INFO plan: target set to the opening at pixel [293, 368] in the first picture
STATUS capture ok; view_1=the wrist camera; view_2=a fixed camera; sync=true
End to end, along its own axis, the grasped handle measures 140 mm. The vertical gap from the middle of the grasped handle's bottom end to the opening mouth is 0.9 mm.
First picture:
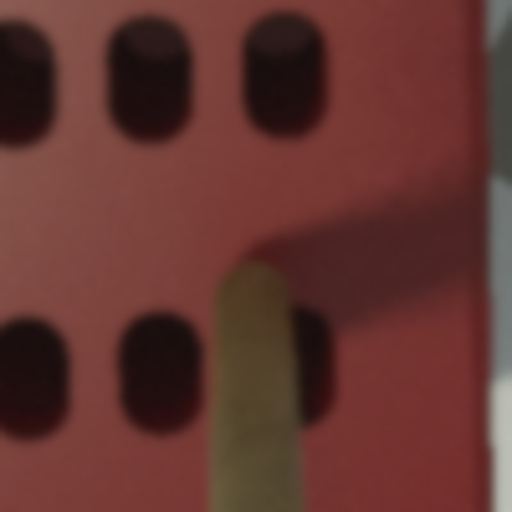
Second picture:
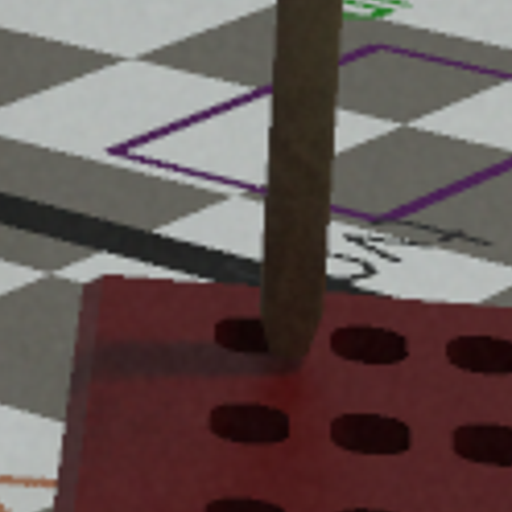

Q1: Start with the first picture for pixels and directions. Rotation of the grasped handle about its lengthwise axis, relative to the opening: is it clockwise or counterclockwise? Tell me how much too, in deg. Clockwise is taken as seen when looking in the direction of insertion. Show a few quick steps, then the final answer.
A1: Across its leading end, its midline runs from (228,306) to (273,304)
Matched to the opening, that would run from (228,306) to (273,304)
So it's rolled about 0°
Final answer: 0 degrees
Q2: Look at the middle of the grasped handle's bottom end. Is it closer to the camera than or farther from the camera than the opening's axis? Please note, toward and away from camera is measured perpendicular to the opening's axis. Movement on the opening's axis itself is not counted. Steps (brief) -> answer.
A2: The first picture: leading end at (250,305), opening at (293,368)
The second picture: leading end at (288,347), opening at (252,335)
Let g be the gap along the axis, d the offset away from the first picture's camera, and s the offset to the right in the first picture
s ≈ -2.8 mm
In the first picture it looks -4.7 mm out along the axis: 0.28 g + 0.96 d + 0.02 s = -4.7
In the second picture it looks -0.8 mm out along the axis: 0.94 g + 0.33 d - 0.01 s = -0.8
Solving: g = 0.9 mm, d = -5.1 mm
Final answer: closer
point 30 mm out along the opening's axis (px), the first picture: (304,502)
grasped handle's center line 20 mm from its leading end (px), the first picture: (253,385)
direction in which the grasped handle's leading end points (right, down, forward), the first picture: [-0.10, -0.18, 0.98]
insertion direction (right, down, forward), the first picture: [-0.10, -0.18, 0.98]
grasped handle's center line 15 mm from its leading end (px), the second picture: (299,177)
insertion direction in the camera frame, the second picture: [-0.02, 0.98, 0.19]
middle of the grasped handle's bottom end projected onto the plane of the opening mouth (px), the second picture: (288,358)
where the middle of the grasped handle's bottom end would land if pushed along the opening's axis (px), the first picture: (250,302)
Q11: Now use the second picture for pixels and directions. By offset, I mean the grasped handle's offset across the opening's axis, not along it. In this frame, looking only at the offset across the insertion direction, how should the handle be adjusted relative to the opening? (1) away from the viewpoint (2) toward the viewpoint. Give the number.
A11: 1
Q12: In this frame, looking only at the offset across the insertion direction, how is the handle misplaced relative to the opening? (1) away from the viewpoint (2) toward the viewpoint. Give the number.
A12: 2
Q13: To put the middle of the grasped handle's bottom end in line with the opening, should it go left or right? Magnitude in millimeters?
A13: 3.0 mm left
